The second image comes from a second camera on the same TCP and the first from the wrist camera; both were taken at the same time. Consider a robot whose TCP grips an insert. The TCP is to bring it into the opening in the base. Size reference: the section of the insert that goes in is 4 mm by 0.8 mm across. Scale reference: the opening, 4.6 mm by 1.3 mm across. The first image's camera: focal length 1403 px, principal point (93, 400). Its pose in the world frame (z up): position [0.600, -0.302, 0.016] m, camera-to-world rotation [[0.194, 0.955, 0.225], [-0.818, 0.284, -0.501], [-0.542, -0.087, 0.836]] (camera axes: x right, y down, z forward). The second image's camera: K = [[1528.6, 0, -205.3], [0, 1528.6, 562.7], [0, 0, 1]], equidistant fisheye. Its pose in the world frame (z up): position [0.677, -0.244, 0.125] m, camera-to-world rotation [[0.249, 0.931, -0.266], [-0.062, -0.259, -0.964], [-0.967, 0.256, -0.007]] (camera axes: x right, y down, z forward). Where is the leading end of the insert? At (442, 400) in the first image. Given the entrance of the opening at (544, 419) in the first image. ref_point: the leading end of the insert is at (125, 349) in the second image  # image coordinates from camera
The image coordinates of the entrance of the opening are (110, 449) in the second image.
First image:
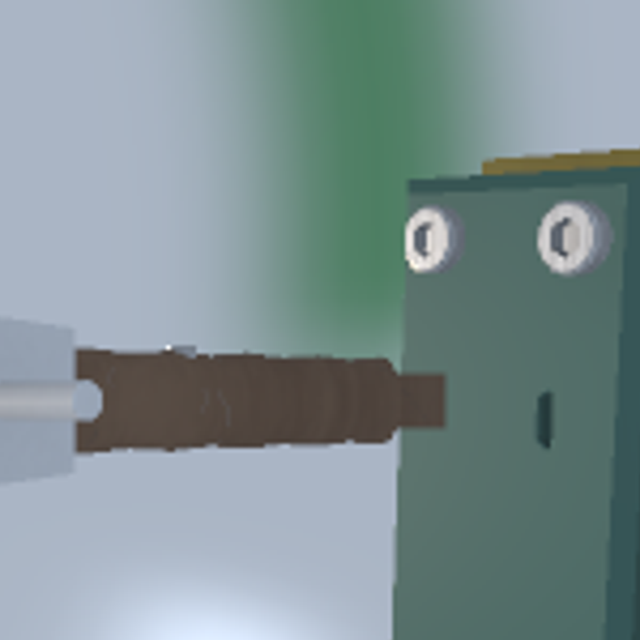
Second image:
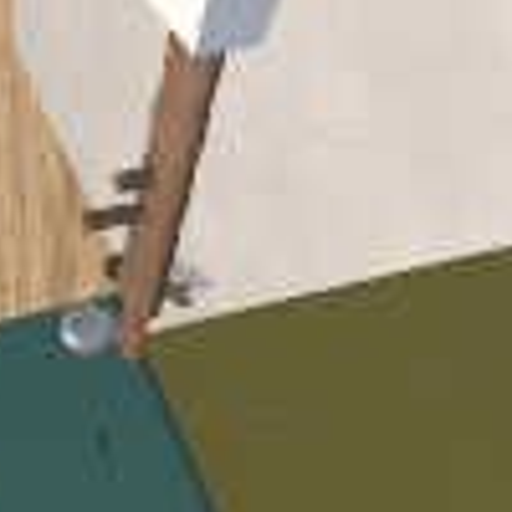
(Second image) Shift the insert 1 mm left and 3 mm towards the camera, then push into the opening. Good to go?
Not yet. Tilt the insert's rear end 6° left and 6° towards the camera, pivoting on its tip. Roll it 5° clockwise, as seen from its rear end. Then make that move, and guide it straight in.
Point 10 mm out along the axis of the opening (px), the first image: (457, 425)
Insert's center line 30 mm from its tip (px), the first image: (147, 400)
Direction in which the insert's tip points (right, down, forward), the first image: [0.76, 0.00, 0.65]
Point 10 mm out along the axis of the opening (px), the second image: (115, 392)
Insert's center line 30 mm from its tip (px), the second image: (184, 103)
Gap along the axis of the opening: 13 mm
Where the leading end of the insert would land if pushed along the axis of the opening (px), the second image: (117, 428)
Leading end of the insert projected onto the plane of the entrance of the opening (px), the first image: (561, 394)
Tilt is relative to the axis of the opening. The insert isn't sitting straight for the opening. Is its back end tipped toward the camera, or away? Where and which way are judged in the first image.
Toward
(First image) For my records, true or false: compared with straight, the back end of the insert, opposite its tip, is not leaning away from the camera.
True
